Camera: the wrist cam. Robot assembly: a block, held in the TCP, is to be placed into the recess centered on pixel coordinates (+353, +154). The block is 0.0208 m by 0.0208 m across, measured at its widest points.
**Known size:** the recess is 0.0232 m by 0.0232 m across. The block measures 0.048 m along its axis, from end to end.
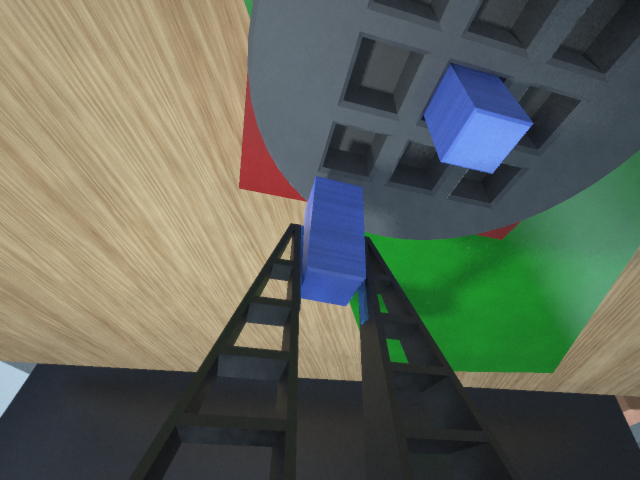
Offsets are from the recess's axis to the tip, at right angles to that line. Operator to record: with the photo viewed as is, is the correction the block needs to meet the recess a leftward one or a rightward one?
Rightward

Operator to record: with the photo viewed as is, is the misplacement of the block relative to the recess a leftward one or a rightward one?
Leftward

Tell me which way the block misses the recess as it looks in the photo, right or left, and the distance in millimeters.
Left, 10.1 millimeters

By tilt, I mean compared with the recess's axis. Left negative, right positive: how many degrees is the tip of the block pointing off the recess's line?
2°

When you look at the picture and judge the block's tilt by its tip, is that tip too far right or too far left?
The tip is too far right.

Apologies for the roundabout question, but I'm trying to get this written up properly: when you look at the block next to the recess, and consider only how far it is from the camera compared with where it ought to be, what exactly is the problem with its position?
It's too far from the camera

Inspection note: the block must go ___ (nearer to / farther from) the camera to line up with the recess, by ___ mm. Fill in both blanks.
Nearer to, 11.7 mm

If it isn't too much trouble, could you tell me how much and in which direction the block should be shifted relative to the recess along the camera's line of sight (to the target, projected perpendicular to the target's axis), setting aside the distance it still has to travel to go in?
11.7 mm toward the camera
